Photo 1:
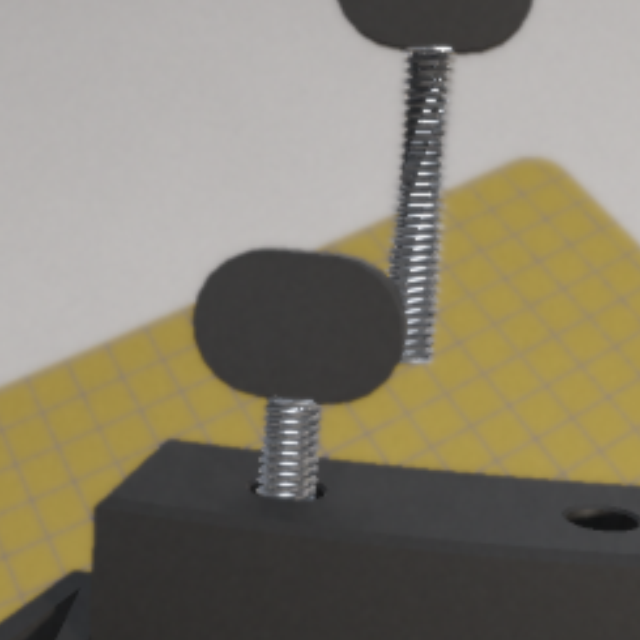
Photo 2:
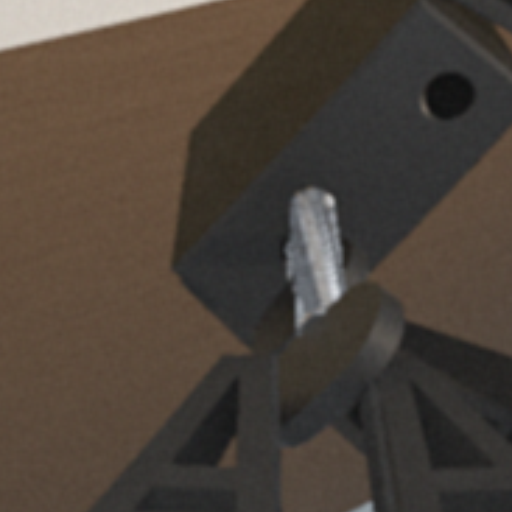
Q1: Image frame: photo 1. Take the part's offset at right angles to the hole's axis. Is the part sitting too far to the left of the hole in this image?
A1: Yes
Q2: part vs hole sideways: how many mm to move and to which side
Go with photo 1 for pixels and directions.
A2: 18.2 mm, right
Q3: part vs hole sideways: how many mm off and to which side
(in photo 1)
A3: 18.2 mm, left
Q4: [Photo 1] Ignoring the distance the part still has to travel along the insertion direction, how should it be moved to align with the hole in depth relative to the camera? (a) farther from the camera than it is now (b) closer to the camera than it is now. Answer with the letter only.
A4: b
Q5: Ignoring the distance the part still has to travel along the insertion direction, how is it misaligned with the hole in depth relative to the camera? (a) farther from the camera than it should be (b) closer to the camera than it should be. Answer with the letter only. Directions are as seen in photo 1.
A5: a
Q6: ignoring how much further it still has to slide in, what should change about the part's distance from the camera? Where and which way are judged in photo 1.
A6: make it closer
